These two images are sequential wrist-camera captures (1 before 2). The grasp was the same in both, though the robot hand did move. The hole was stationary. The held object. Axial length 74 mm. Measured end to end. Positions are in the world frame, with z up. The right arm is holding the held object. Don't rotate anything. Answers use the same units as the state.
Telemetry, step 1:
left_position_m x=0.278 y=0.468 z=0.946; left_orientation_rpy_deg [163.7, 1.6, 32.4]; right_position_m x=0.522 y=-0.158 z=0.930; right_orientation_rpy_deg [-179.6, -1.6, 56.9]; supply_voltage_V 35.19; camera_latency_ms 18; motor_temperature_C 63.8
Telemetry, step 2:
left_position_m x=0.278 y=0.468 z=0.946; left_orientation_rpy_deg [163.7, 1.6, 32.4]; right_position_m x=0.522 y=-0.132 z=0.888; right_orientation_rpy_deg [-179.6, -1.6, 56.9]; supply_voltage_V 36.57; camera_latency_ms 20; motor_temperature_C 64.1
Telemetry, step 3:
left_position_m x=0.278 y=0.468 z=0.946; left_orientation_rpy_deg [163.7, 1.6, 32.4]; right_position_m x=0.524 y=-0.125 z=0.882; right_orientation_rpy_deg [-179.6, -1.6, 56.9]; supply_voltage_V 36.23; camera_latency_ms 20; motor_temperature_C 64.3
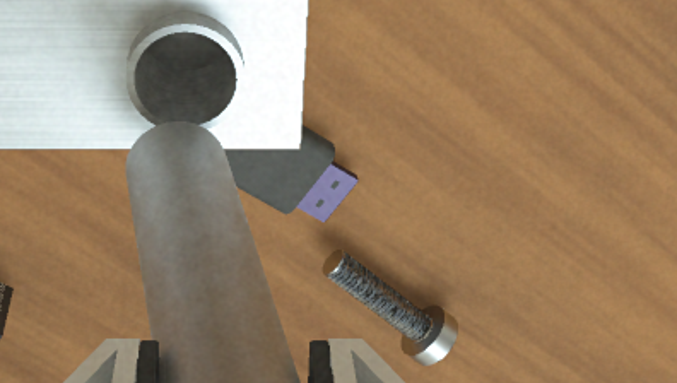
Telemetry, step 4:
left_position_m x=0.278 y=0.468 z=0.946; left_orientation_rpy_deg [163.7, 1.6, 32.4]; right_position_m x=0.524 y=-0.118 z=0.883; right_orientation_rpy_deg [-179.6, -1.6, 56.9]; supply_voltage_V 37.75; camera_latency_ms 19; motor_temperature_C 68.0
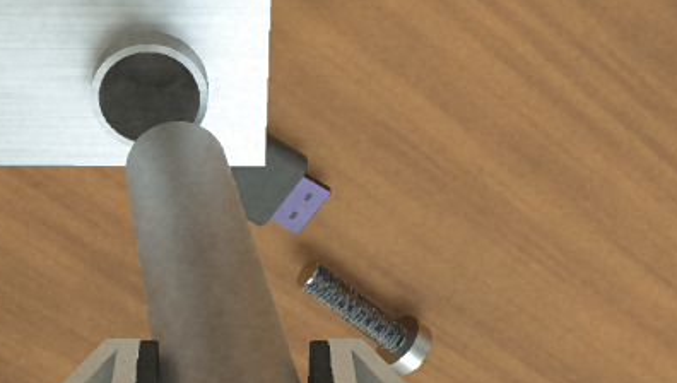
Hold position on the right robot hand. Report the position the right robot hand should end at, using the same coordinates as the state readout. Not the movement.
x=0.524 y=-0.118 z=0.883
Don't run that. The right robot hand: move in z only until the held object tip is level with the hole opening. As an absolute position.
x=0.524 y=-0.118 z=0.873
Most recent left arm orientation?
[163.7, 1.6, 32.4]
